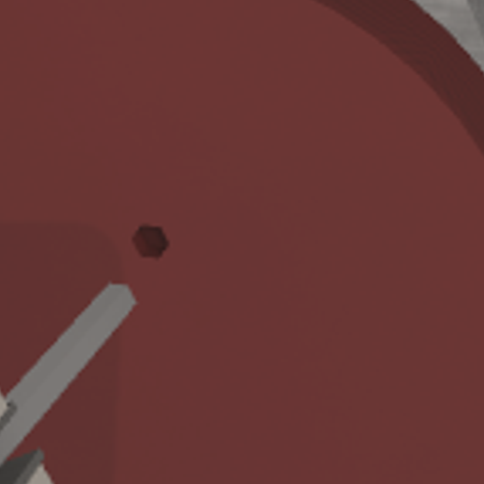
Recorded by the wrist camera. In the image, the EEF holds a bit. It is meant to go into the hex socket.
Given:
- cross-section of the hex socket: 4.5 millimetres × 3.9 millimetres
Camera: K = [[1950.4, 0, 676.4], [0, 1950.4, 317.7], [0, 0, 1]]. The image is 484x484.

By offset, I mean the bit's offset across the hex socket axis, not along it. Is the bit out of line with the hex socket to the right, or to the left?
right
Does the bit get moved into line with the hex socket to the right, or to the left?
left
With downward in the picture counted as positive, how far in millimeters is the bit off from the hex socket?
-1.5 mm
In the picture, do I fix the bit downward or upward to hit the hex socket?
Fix it downward in the picture.
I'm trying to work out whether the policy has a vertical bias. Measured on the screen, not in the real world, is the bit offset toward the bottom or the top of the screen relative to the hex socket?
Top
